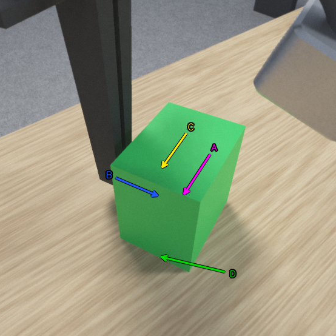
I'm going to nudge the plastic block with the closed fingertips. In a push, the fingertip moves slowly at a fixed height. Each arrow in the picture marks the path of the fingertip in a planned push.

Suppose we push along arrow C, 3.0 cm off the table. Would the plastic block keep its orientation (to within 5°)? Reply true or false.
false
